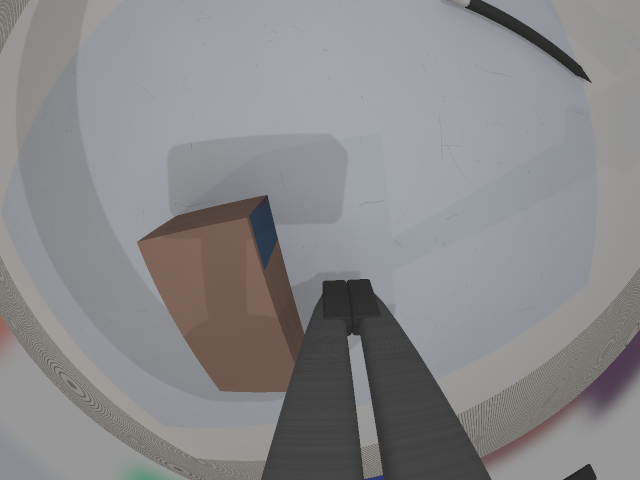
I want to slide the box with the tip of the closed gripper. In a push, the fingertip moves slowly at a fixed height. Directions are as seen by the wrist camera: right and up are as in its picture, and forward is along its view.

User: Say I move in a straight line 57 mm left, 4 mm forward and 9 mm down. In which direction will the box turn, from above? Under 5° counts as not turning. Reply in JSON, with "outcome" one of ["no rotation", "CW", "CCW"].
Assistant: {"outcome": "no rotation"}

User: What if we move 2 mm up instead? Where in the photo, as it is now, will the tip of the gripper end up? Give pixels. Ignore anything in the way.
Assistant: (346, 284)
